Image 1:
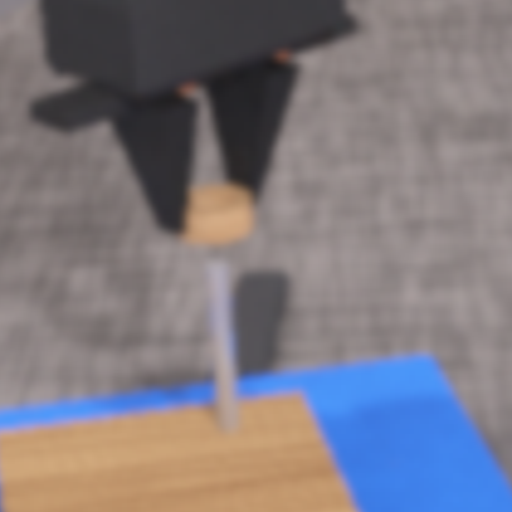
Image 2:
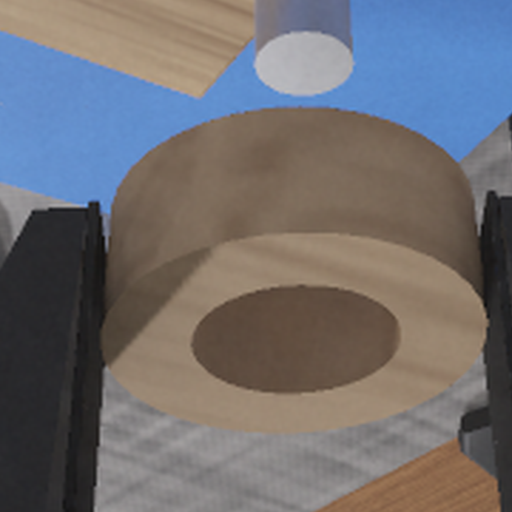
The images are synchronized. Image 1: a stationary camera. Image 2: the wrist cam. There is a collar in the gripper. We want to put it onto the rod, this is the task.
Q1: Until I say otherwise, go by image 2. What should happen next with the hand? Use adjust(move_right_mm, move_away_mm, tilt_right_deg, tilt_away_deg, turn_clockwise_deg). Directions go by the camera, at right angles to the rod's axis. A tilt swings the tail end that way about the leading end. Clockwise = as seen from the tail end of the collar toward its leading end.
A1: adjust(0.8, -1.0, 0, 0, 0)
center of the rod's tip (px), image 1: [216, 264]
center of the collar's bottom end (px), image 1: [214, 229]
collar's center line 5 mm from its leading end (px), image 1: [212, 213]
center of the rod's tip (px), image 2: [304, 64]
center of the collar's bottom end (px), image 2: [295, 216]
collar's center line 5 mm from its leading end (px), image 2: [296, 284]
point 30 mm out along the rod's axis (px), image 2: [316, 481]
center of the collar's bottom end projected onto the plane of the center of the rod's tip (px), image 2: [292, 74]
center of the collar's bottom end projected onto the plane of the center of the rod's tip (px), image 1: [216, 266]
